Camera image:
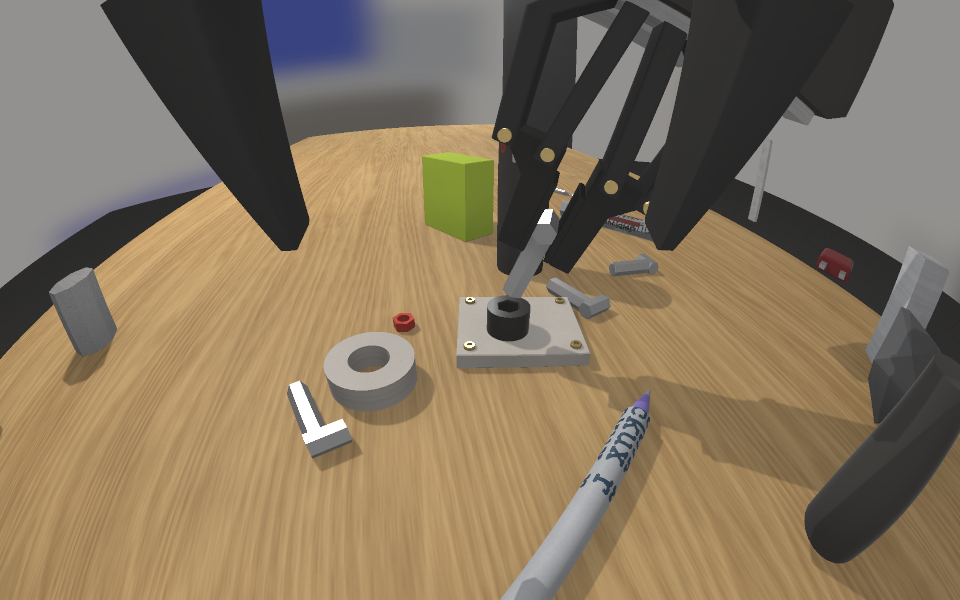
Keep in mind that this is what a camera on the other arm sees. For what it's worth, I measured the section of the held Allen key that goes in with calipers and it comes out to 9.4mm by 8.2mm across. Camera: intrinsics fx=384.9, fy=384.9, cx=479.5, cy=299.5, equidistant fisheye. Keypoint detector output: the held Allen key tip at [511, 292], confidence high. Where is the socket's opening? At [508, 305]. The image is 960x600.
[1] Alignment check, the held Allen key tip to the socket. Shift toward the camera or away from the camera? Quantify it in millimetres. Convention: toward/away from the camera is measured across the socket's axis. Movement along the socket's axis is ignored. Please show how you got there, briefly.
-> Tip at [511, 292], socket at [508, 305]
Gap along the axis ≈ 10.1 mm
Pushed straight in, it lands at [510, 312]
Its miss has a component of 6.6 px toward the camera
Scale that way ≈ 1.2 px/mm
Offset = 6.6 / 1.2 = 5.5 mm
So: away, 5.5 mm
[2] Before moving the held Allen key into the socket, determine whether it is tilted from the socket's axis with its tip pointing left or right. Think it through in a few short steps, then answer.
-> Tip at [511, 292]
30 mm back along its center line: [543, 232]
If it were straight, that would be at [515, 223]
The difference has a component of 28.4 px right
At about 2.64 px/mm, that's 28.4 / 2.64 = 10.8 mm
Its top leans asin(10.8 / 30) = 21° that way, so its tip points left
So: left
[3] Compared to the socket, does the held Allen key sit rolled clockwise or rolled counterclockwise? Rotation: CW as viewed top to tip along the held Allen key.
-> clockwise
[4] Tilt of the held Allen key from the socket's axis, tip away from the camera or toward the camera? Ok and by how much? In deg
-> away, 7 degrees
